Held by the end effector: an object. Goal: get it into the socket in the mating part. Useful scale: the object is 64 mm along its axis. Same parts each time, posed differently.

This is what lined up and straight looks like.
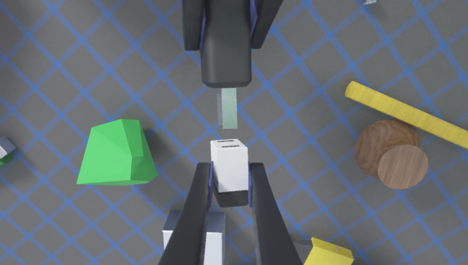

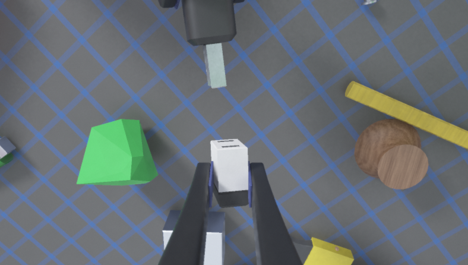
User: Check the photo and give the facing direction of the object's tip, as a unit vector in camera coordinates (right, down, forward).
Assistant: [0.12, 0.96, 0.25]

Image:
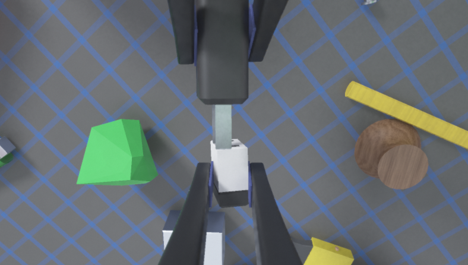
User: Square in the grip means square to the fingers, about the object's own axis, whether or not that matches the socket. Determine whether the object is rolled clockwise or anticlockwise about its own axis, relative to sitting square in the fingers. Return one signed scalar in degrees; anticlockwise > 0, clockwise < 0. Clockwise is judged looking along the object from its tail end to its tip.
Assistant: 0
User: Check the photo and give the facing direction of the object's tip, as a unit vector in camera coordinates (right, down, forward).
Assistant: [0.00, 0.98, 0.18]
